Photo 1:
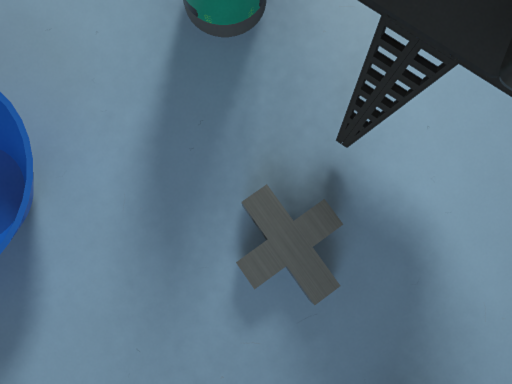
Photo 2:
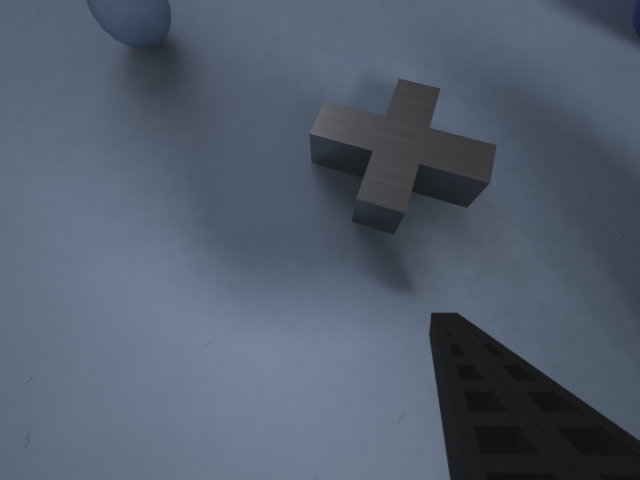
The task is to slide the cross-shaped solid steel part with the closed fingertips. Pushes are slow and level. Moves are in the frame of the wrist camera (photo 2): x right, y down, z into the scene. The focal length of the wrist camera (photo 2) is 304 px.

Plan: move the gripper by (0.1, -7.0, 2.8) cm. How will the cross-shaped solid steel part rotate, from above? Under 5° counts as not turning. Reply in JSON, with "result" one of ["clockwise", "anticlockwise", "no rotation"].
{"result": "anticlockwise"}

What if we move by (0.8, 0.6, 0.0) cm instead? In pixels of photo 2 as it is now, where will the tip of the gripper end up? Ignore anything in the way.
(465, 340)

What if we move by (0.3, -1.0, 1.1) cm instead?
(438, 290)

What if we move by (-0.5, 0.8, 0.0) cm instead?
(429, 345)
